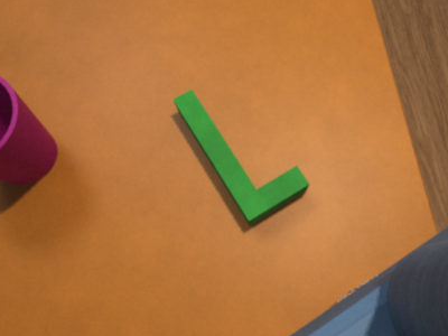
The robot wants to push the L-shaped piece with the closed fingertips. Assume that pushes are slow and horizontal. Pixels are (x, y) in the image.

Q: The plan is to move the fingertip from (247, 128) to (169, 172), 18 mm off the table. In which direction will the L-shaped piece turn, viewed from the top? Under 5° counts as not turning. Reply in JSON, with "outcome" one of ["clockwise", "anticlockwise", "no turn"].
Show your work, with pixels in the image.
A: In the image, it goes mostly left.
The center of mass is at (234, 164).
The push's line passes above the center of mass.
Pushing left, above the center of mass, turns it counterclockwise.
Answer: {"outcome": "anticlockwise"}
